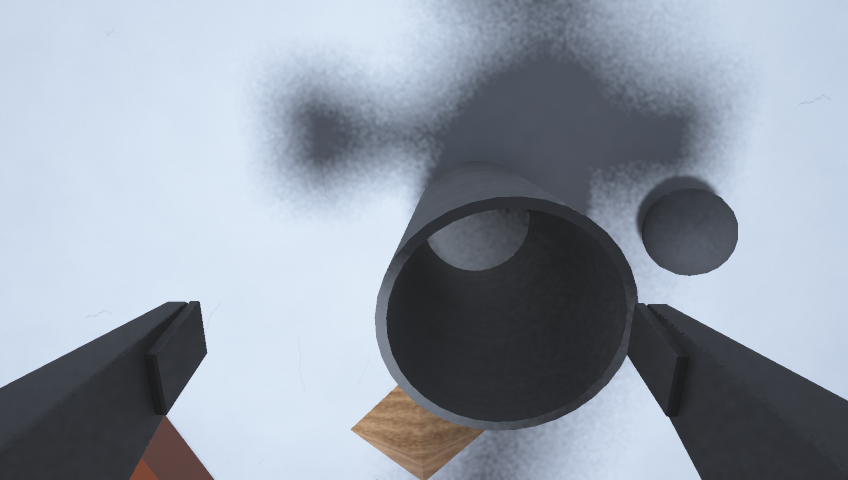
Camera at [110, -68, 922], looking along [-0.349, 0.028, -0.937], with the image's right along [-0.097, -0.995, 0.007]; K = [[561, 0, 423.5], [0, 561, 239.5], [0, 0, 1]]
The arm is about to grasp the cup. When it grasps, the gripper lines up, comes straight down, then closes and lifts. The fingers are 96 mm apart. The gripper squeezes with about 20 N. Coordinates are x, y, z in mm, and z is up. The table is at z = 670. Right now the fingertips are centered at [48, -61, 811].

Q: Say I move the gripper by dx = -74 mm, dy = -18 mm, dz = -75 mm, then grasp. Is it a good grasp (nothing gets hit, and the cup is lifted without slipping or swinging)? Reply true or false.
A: false
